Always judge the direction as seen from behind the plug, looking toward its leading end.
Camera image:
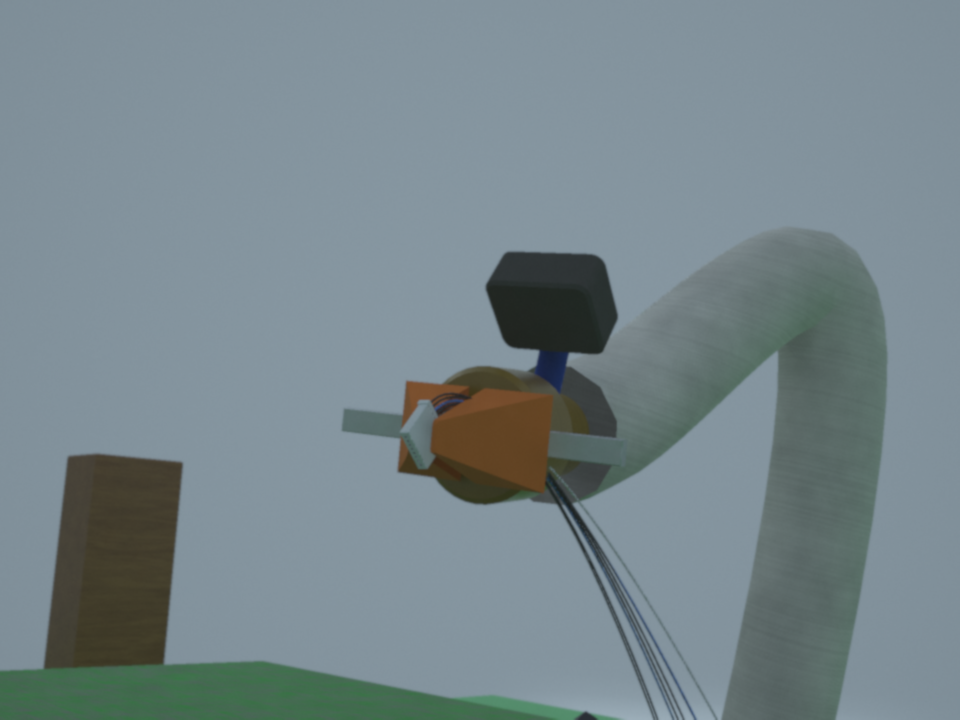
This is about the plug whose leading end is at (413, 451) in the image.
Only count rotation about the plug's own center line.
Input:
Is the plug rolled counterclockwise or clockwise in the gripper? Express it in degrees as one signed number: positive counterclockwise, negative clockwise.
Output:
-9
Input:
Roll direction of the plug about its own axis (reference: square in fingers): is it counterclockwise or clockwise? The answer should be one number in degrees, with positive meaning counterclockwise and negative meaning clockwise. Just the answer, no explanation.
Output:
-9
